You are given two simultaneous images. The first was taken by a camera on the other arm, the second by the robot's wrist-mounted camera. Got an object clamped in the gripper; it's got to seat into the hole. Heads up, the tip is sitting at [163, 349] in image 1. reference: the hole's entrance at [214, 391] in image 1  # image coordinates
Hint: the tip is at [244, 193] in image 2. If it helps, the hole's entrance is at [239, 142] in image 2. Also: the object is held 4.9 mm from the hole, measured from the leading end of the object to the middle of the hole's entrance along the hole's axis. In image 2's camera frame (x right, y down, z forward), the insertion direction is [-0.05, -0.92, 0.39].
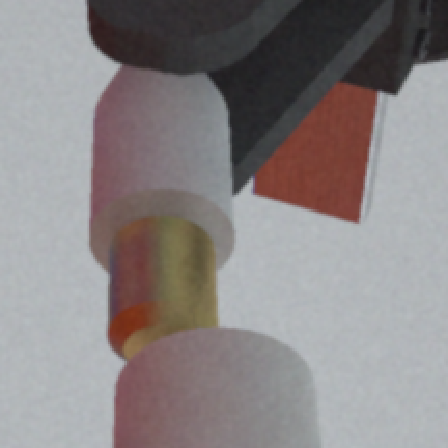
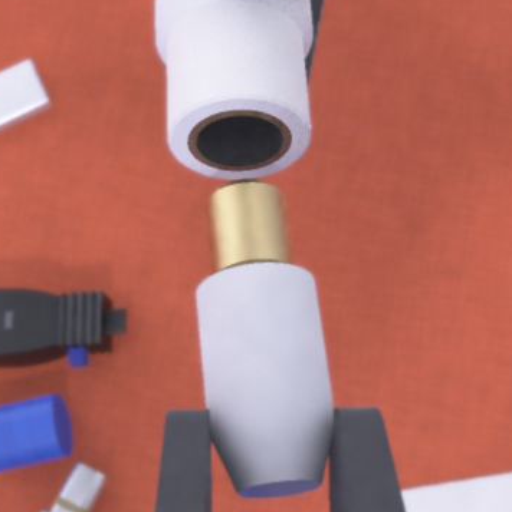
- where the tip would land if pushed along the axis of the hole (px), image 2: [242, 162]
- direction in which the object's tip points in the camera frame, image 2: [-0.11, -0.92, 0.38]
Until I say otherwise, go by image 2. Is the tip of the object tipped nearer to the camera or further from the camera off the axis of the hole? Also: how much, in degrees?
0 degrees
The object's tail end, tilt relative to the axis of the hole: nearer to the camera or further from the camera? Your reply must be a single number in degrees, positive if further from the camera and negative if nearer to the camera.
0
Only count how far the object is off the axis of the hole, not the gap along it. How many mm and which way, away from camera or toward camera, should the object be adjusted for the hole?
5 mm toward the camera.
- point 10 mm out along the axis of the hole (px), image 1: [212, 312]
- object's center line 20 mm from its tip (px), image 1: [161, 199]
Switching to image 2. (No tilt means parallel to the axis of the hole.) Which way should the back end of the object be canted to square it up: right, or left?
It should be canted left.
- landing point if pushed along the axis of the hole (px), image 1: [163, 389]
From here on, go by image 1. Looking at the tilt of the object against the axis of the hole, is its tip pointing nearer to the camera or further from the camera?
further
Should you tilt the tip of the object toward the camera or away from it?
toward
